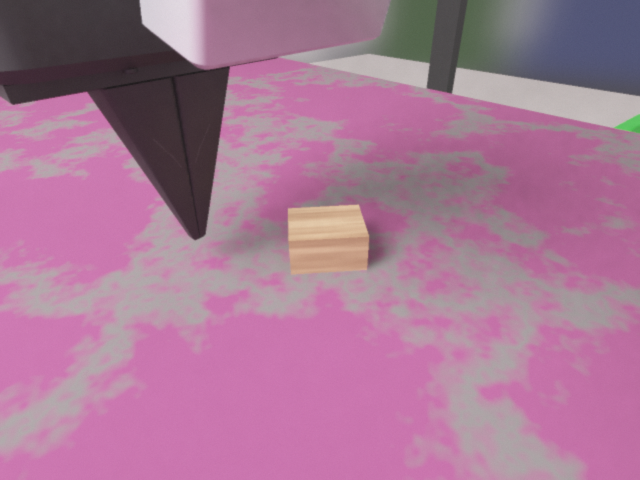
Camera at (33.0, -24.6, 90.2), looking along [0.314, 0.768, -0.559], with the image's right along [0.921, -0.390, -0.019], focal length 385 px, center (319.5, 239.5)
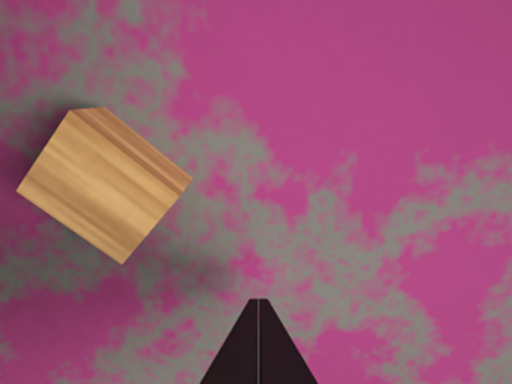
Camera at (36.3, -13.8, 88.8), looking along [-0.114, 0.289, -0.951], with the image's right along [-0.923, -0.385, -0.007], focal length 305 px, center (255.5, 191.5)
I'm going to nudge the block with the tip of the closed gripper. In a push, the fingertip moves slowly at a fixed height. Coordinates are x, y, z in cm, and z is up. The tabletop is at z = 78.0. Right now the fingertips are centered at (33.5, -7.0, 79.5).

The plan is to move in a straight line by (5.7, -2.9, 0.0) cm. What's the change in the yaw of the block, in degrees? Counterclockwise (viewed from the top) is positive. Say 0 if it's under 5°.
27
